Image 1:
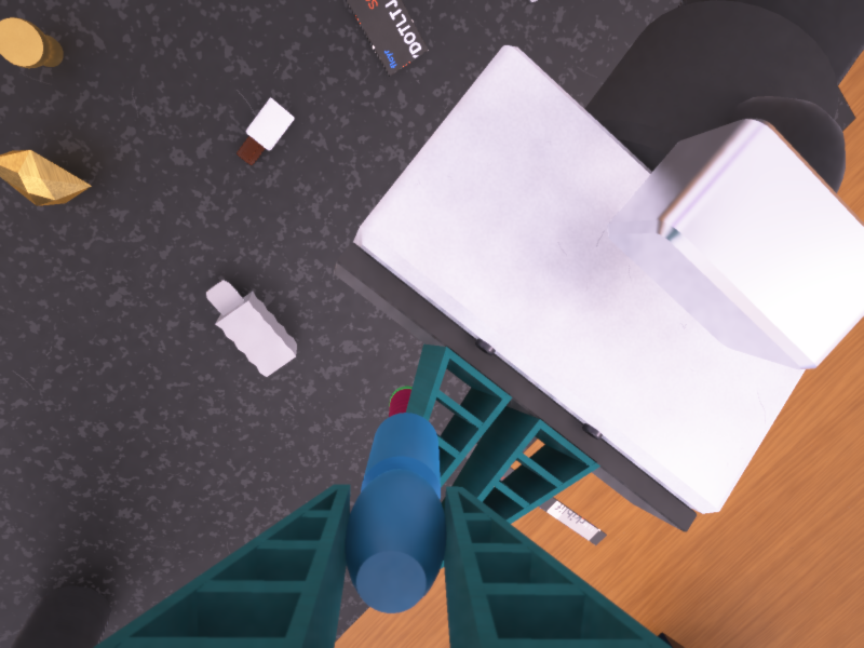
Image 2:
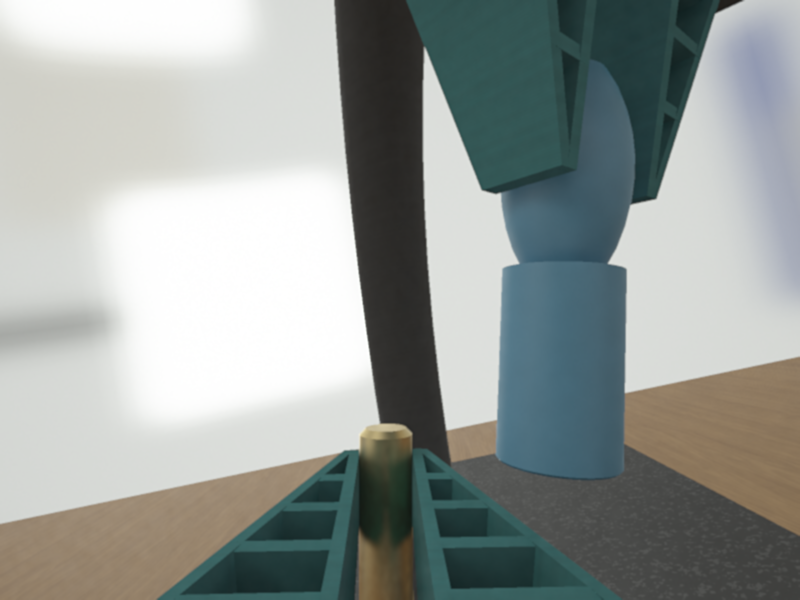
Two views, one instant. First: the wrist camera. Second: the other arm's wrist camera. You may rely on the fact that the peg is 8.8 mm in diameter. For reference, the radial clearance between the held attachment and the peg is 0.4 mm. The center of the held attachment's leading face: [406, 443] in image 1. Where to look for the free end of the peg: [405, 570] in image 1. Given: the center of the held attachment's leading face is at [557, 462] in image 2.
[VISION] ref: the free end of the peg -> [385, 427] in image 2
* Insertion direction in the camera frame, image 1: [-0.04, -0.21, 0.98]
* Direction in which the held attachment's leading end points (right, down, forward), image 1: [-0.01, -0.17, 0.98]
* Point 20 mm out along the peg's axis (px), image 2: [385, 306]
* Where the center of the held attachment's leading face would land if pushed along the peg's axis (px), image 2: [557, 467]
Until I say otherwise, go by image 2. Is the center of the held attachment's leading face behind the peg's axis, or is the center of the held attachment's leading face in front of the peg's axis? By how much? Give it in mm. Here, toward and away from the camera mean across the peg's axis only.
22.0 mm in front
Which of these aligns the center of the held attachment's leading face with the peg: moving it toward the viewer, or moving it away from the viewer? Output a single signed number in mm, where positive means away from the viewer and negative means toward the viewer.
22.0
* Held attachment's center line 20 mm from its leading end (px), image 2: [561, 289]
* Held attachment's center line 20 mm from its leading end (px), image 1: [401, 487]
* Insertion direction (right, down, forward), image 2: [0.01, 1.00, -0.07]
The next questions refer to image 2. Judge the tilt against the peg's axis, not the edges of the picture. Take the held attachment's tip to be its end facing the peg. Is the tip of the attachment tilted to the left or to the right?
The tip is tilted to the left.
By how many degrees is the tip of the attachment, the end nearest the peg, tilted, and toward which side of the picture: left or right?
3.1° to the left
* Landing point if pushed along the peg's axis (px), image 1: [406, 442]
